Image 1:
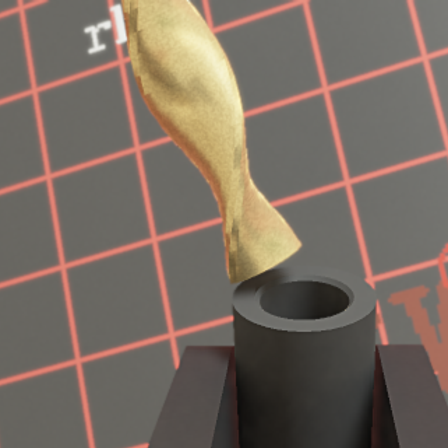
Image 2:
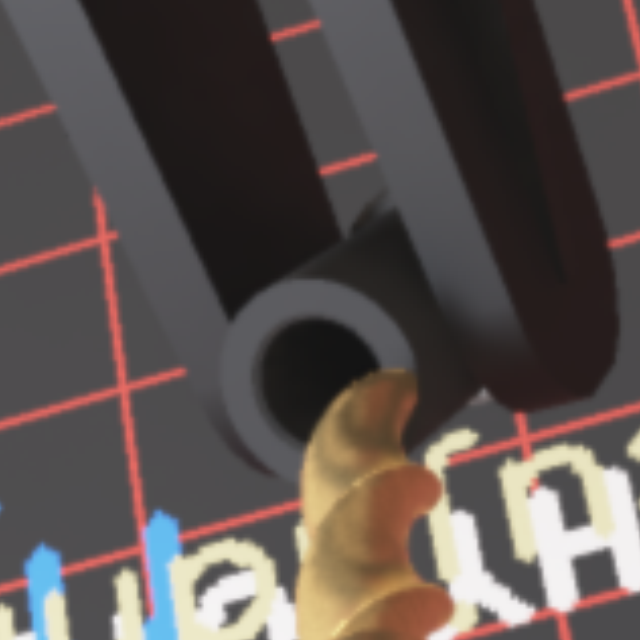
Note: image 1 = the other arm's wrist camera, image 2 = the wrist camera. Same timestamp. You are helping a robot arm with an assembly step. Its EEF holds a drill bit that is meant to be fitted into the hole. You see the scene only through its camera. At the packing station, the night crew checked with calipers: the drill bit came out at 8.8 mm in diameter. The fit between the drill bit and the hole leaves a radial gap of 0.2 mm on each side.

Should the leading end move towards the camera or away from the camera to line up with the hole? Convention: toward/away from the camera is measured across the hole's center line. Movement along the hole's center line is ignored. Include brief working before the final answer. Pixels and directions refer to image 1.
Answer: Image 1: leading end at (265, 263), hole at (304, 296)
Image 2: leading end at (370, 422), hole at (319, 386)
Let g be the gap along the axis, d the offset away from image 1's camera, and s the offset to the right in image 1
s ≈ -3.9 mm
In image 1 it looks 3.4 mm out along the axis: 0.89 g + 0.45 d + 0.01 s = 3.4
In image 2 it looks 3.9 mm across the axis (down is positive): 0.95 d - 0.3 s = 3.9
Solving: g = 2.4 mm, d = 2.9 mm
Answer: towards

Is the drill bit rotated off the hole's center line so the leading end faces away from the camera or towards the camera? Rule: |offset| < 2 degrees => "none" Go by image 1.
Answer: towards

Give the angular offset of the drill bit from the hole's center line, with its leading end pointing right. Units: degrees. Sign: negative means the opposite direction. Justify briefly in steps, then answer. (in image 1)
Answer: Leading end at (265, 263)
20 mm back along its center line: (183, 75)
If it were straight, that would be at (260, 63)
The difference has a component of 78.5 px left
At about 10.78 px/mm, that's 78.5 / 10.78 = 7.3 mm
Its rear end leans asin(7.3 / 20) = 21° that way, so its leading end points right
Answer: 21
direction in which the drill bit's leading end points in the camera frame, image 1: [0.37, 0.83, 0.41]
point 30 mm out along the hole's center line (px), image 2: (125, 530)
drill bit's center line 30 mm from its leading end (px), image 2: (374, 564)
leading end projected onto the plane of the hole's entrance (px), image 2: (383, 411)
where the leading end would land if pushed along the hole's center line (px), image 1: (266, 284)

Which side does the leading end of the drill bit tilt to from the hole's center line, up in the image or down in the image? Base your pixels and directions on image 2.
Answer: down

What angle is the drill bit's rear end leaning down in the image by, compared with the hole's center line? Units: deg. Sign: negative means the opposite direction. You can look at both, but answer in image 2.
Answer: -3
